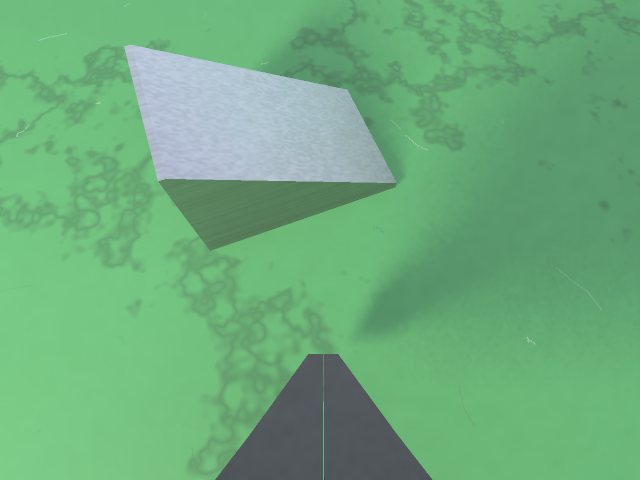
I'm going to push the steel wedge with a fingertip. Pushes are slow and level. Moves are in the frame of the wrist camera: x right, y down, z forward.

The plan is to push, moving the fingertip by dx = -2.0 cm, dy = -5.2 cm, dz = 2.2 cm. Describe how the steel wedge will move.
It slides along with almost no turn.

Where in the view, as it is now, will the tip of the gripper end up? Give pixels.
[263, 193]

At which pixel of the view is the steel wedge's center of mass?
[251, 149]

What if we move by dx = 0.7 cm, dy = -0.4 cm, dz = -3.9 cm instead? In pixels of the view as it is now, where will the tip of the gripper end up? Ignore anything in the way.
[363, 416]
